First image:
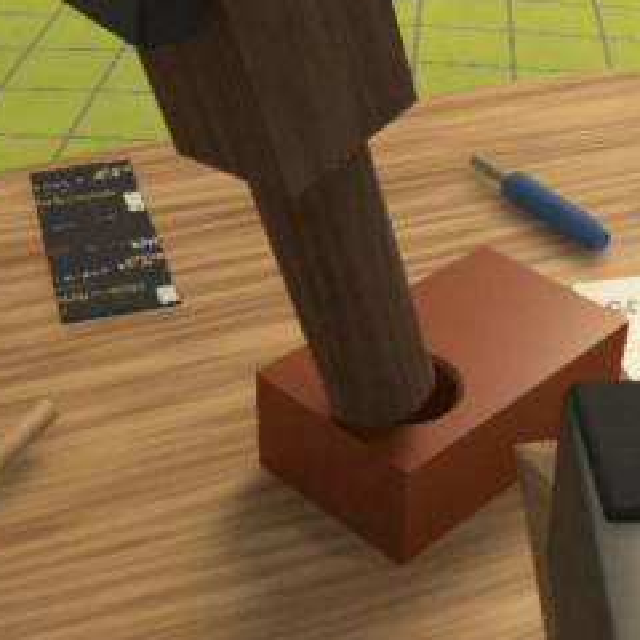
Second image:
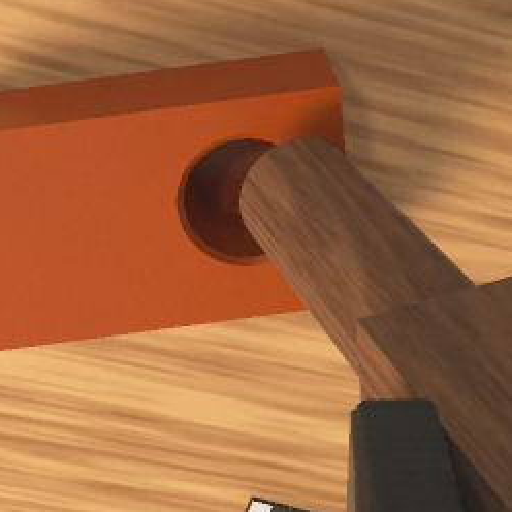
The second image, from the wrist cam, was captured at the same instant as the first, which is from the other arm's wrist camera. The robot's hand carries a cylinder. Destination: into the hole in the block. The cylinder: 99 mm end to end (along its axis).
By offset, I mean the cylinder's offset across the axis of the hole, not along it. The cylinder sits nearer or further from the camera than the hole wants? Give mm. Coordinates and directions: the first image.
Nearer, 7.8 mm.
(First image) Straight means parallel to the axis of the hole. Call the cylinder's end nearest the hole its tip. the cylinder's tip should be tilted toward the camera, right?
yes
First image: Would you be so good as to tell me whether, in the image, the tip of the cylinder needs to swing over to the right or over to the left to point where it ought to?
It needs to swing 15° over to the left.
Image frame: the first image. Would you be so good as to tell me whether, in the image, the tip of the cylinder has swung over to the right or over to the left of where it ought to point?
It has swung 15° over to the right.
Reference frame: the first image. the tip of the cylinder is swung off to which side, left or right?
right
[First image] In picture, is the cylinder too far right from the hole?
No
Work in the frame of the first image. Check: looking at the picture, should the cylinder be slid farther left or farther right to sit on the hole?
Farther right
